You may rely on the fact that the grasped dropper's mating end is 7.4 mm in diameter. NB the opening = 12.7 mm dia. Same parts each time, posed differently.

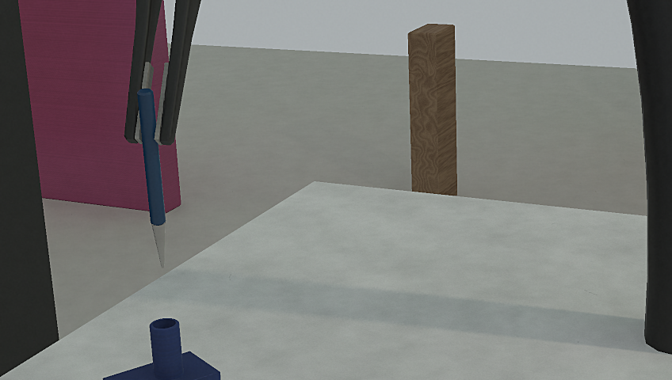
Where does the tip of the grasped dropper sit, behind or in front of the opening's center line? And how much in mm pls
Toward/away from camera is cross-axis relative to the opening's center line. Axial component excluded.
Behind, 10 mm
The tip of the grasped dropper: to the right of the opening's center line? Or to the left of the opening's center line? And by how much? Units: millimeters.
Right, 2 mm
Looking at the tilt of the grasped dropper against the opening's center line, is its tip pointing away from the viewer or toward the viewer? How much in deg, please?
Away, 9.9°
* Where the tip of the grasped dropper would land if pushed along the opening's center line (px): [167, 316]
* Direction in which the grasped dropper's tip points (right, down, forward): [0.02, 0.89, 0.46]

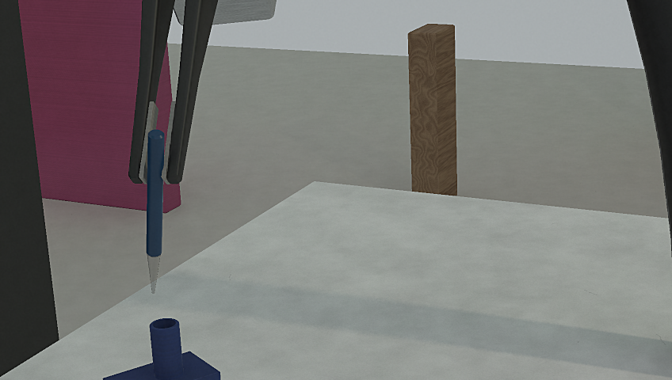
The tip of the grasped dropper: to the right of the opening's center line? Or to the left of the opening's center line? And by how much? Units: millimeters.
Left, 4 mm
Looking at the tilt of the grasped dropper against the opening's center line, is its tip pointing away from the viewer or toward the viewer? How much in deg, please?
Away, 19.9°
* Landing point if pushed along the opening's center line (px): [156, 324]
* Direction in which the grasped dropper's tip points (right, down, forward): [-0.10, 0.80, 0.59]

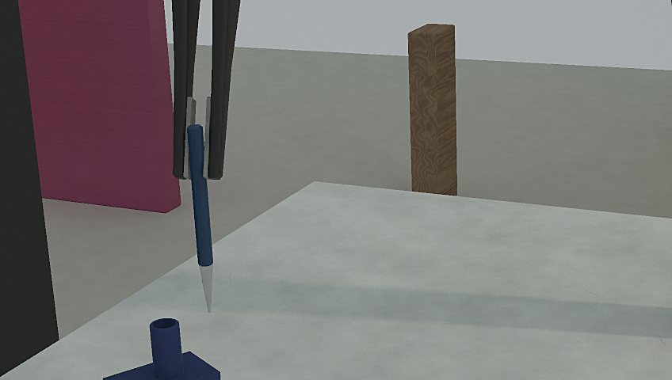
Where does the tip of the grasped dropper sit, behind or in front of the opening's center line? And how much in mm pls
In front, 7 mm
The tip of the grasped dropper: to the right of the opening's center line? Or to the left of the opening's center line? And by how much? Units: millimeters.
Right, 25 mm
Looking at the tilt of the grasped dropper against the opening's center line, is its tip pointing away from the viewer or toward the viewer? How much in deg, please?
0.0°
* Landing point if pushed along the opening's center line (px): [210, 324]
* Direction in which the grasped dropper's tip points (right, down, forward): [0.04, 0.95, 0.30]

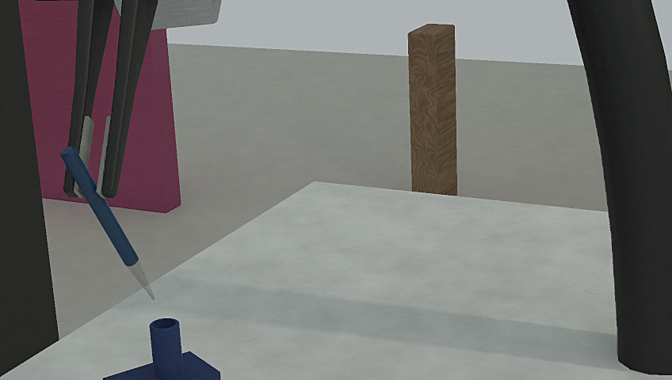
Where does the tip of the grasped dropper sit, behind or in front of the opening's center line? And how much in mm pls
Behind, 7 mm
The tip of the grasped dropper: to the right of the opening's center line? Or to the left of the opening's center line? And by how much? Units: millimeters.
Left, 4 mm
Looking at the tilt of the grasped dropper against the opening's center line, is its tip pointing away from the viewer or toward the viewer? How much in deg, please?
Away, 14.8°
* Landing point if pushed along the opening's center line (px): [155, 319]
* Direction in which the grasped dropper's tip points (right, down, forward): [0.34, 0.76, 0.55]

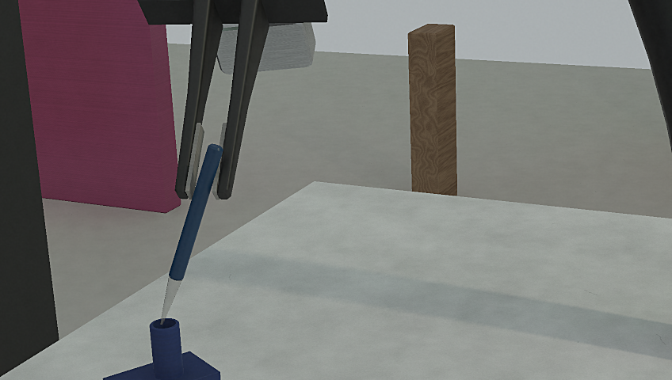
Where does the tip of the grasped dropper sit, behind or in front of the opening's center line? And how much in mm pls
In front, 4 mm
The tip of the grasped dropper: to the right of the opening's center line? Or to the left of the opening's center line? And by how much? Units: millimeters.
Left, 2 mm
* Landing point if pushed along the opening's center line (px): [161, 327]
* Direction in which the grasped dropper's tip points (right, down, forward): [-0.31, 0.92, 0.26]

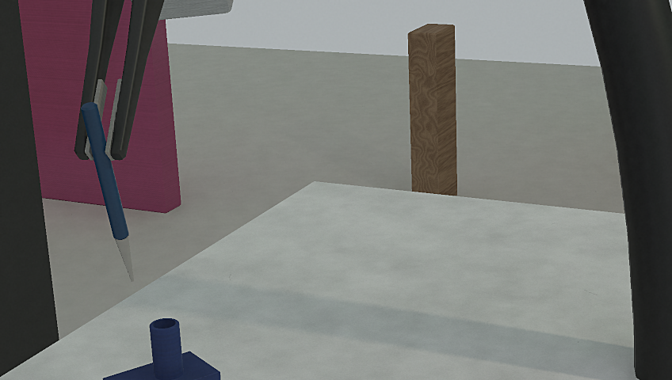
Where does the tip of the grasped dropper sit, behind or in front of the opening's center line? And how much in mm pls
In front, 5 mm
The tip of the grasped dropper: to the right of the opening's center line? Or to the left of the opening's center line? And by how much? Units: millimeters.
Left, 15 mm
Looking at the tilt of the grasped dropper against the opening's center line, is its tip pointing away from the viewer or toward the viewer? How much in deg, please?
Away, 10.6°
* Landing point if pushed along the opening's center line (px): [137, 330]
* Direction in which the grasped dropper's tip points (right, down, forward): [0.13, 0.87, 0.48]

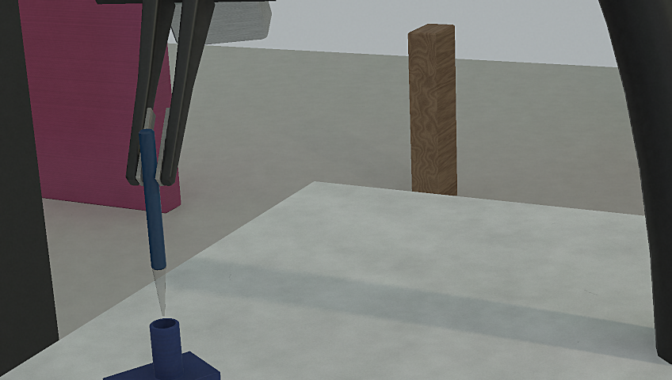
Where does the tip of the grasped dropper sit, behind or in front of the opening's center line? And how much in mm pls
0 mm
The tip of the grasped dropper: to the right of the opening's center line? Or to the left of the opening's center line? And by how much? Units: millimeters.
0 mm
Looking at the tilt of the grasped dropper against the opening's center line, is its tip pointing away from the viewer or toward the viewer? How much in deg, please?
0.0°
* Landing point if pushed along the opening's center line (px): [164, 323]
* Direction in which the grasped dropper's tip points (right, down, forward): [0.04, 0.95, 0.30]

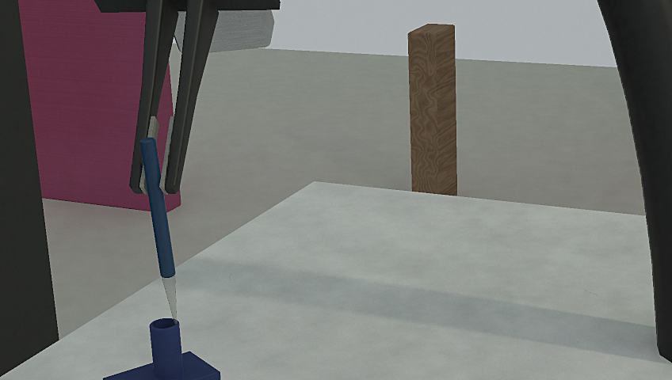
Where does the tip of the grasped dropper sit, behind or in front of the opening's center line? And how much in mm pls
In front, 1 mm
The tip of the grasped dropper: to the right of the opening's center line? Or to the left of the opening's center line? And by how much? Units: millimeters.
Right, 6 mm
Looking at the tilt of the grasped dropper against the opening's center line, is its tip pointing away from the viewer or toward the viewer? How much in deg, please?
Toward, 1.0°
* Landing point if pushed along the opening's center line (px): [175, 323]
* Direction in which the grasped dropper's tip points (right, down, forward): [0.10, 0.95, 0.29]
